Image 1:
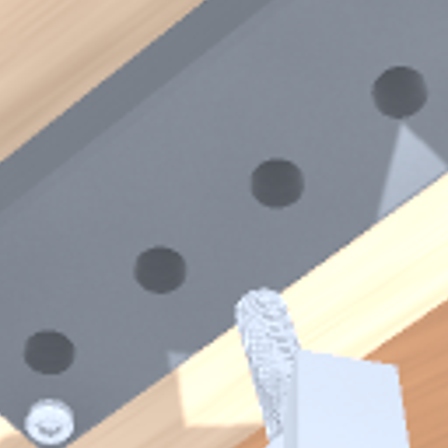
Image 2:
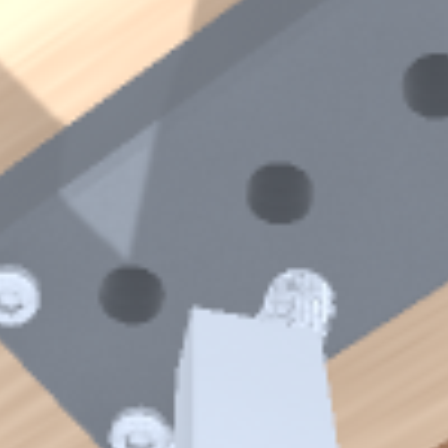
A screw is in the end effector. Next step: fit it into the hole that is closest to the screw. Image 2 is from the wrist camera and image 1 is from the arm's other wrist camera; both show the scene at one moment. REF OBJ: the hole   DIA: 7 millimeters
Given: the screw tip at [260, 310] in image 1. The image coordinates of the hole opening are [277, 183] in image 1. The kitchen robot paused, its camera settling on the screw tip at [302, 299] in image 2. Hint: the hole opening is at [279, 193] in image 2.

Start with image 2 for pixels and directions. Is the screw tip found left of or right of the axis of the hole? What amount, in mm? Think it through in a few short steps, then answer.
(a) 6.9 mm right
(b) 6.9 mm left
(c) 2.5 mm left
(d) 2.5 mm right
Leading end at [302, 299], hole at [279, 193]
Gap along the axis ≈ 25.3 mm
Pushed straight in, it lands at [306, 172]
Its miss has a component of 25.4 px right
Scale that way ≈ 10.0 px/mm
Offset = 25.4 / 10.0 = 2.5 mm
Answer: d
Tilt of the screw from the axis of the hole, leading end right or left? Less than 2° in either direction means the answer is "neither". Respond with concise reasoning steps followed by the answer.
Leading end at [302, 299]
10 mm back along its center line: [281, 355]
If it were straight, that would be at [299, 360]
The difference has a component of 19.1 px left
At about 12.21 px/mm, that's 19.1 / 12.21 = 1.6 mm
Its tail end leans asin(1.6 / 10) = 9° that way, so its leading end points right
Answer: Right
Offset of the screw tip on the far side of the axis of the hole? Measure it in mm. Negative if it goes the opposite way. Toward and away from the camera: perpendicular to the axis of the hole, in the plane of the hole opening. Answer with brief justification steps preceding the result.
Image 2: leading end at [302, 299], hole at [279, 193]
Image 1: leading end at [260, 310], hole at [277, 183]
Let g be the gap along the axis, d the offset away from image 2's camera, and s the offset to the right in image 2
s ≈ 2.5 mm
In image 2 it looks 9.0 mm out along the axis: 0.45 g + 0.89 d - 0.01 s = 9.0
In image 1 it looks 13.8 mm out along the axis: 0.46 g - 0.88 d - 0.06 s = 13.8
Solving: g = 25.3 mm, d = -2.6 mm
Answer: -2.6
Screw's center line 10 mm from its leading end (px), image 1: [277, 363]
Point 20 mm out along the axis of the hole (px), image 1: [282, 265]
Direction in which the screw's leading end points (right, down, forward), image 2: [0.21, -0.34, 0.92]
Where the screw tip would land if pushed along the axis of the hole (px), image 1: [256, 201]
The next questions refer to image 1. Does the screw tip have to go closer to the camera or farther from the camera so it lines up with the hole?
Closer
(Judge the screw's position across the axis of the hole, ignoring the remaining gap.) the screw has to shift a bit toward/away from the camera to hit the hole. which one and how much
toward, 2.4 mm
